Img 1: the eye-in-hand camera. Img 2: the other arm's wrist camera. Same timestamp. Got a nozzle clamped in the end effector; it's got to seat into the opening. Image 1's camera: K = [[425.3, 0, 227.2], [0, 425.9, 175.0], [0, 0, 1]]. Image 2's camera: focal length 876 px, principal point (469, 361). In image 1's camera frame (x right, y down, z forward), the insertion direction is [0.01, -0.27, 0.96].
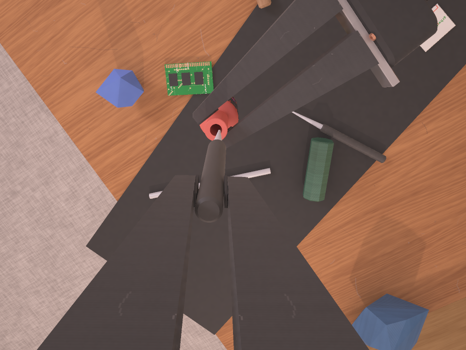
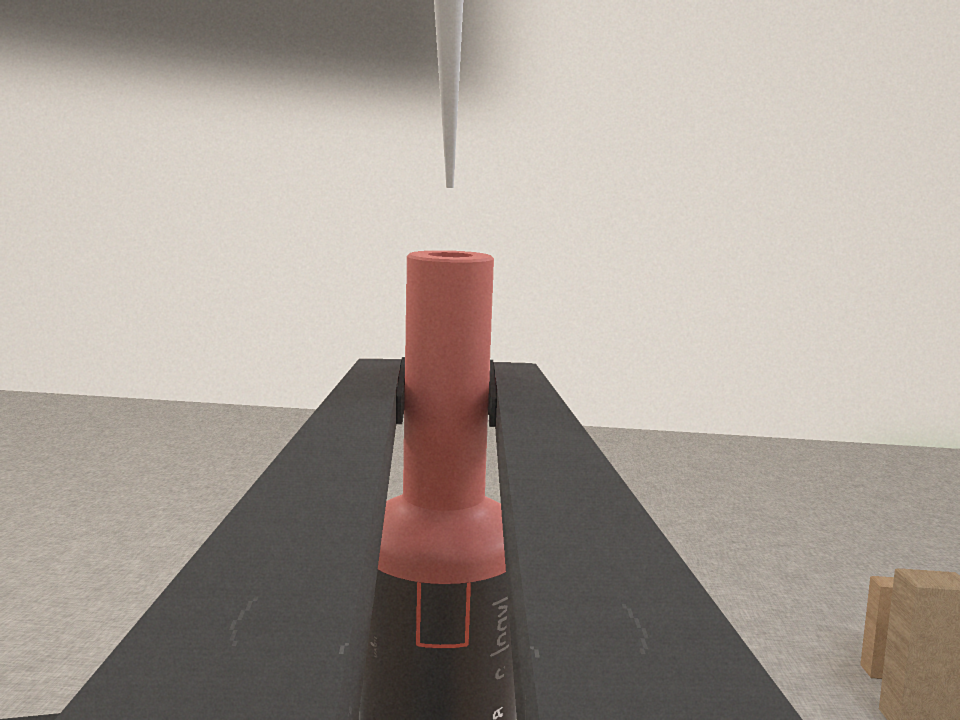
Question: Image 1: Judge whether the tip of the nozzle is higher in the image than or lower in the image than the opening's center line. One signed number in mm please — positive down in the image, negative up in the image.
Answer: -1.4
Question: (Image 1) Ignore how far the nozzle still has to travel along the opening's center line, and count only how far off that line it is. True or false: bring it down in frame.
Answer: True
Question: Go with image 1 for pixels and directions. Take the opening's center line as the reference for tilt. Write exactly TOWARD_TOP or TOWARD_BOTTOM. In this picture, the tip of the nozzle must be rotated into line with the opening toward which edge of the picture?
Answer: TOWARD_BOTTOM
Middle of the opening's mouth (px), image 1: (215, 130)
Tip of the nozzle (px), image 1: (219, 130)
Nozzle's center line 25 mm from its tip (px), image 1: (218, 140)
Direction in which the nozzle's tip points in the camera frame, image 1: [0.01, -0.31, 0.95]
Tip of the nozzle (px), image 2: (450, 188)
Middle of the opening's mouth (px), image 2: (450, 254)
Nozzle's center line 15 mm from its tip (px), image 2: (449, 84)
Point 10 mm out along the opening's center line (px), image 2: (452, 190)
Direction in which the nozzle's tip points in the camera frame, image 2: [0.00, 0.98, 0.20]
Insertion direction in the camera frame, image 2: [-0.03, 0.97, 0.22]
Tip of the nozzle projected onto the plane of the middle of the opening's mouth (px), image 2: (448, 256)
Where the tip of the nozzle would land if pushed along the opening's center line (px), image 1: (219, 127)
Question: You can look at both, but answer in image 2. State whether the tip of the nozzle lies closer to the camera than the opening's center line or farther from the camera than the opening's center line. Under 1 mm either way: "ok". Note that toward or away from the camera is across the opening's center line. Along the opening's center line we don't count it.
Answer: Closer
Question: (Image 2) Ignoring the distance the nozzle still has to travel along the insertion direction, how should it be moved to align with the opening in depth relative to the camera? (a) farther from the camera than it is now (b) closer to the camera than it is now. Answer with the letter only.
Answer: a
